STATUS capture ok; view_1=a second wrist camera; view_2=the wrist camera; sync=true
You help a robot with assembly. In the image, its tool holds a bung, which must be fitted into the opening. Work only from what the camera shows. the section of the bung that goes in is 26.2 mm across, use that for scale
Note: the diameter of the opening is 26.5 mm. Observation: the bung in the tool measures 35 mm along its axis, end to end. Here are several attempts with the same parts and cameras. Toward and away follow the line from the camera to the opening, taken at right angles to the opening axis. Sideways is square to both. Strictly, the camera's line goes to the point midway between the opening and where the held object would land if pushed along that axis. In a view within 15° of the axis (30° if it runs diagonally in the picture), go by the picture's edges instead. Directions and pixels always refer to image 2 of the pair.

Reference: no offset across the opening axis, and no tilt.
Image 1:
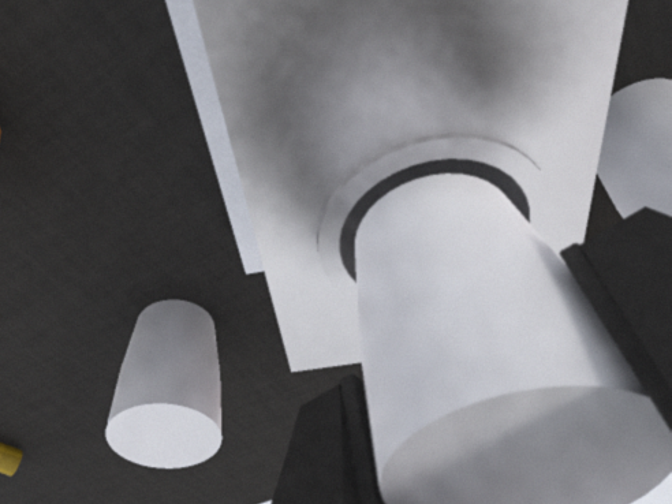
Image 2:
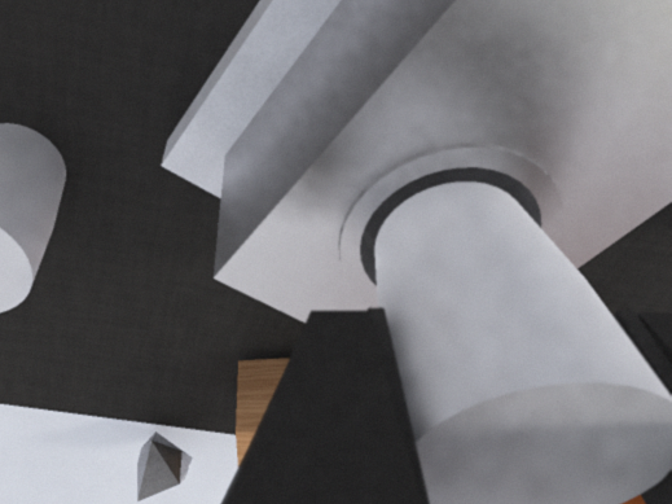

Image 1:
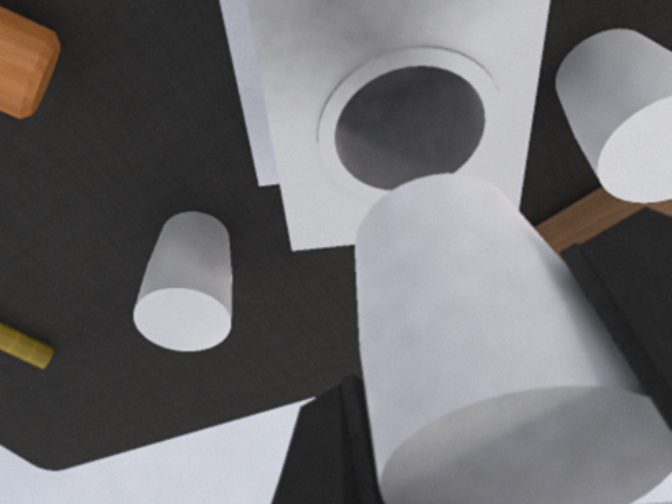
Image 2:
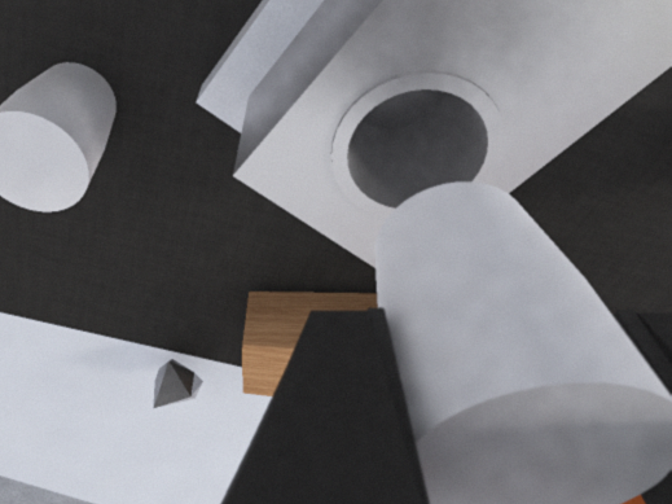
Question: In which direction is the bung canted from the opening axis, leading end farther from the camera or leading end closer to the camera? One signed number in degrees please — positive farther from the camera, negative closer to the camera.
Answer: -2
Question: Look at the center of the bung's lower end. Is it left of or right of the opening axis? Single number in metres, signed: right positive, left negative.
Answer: 0.001
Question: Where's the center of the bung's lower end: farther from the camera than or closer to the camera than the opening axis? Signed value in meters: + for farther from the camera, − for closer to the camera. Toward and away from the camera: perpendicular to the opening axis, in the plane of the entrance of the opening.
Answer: -0.002

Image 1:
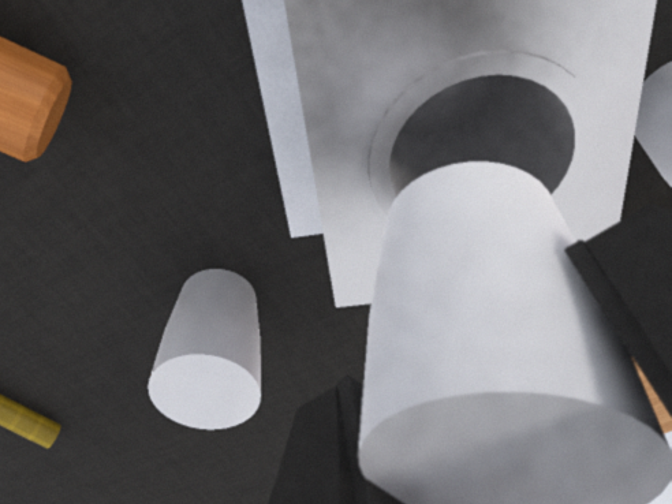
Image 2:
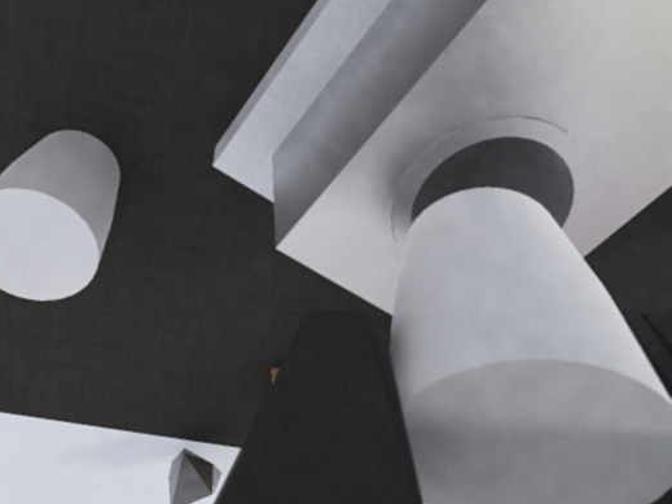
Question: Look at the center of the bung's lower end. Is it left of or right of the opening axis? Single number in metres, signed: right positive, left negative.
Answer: -0.005

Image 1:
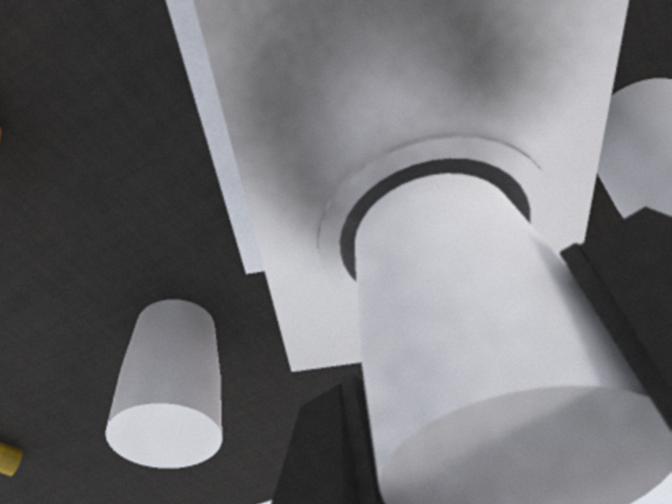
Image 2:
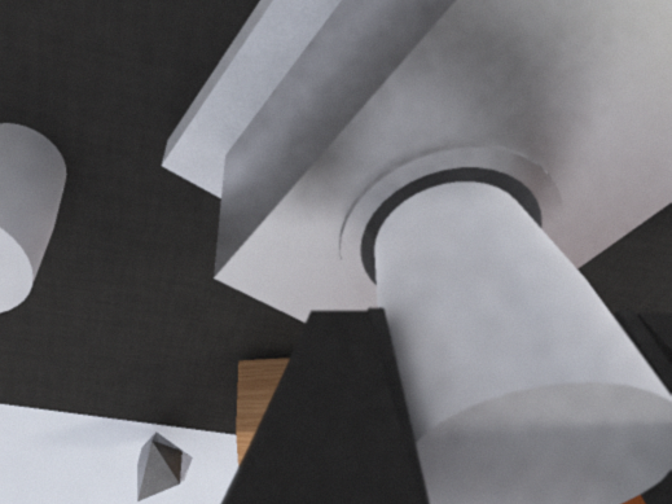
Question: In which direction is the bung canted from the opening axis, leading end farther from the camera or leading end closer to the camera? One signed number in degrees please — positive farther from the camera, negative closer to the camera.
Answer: 0
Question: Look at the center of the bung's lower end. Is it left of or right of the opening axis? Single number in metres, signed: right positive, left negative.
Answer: 0.000

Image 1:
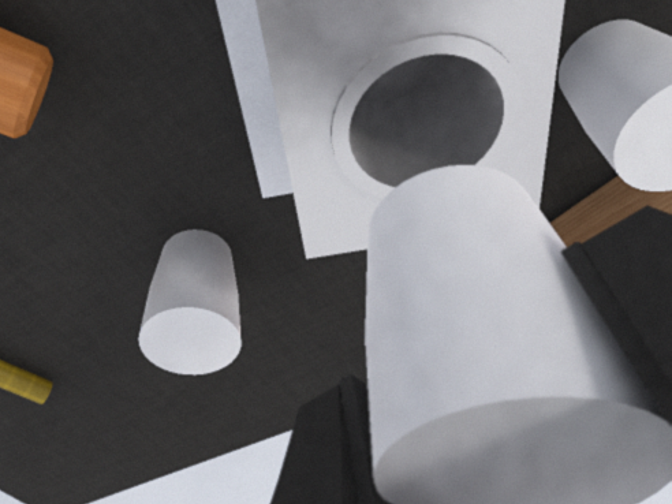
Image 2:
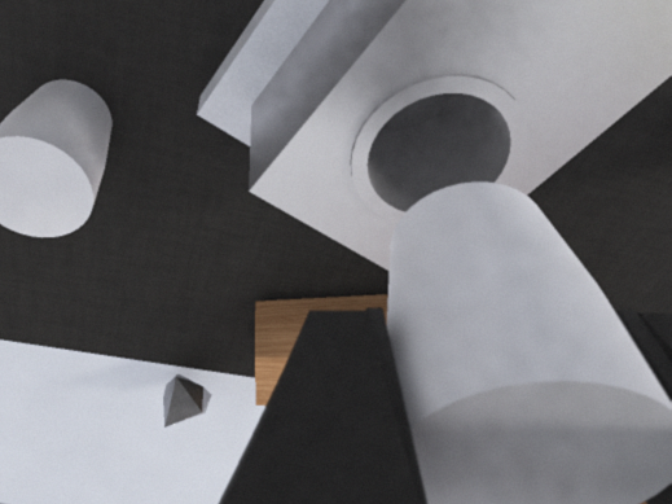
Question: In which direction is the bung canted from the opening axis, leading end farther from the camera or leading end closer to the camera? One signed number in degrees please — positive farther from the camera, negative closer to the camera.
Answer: 3
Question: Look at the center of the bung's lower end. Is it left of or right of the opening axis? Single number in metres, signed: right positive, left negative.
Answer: -0.001
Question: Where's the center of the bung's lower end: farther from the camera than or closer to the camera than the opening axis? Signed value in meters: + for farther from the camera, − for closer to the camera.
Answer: -0.003
